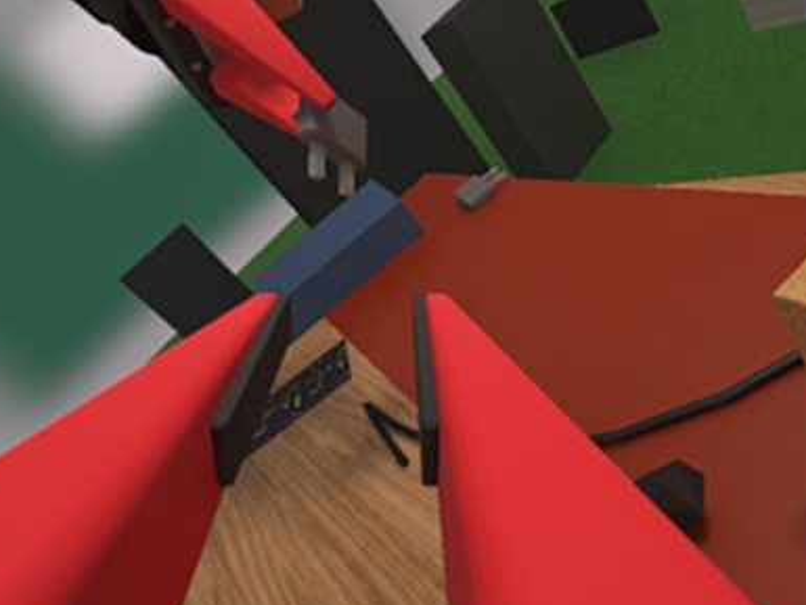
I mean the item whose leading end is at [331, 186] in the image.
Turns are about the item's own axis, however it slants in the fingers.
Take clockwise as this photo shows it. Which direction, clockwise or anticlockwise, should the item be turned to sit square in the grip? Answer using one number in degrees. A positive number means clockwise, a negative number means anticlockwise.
+29

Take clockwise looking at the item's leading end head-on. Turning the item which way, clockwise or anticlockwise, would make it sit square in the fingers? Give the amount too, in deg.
clockwise, 29°
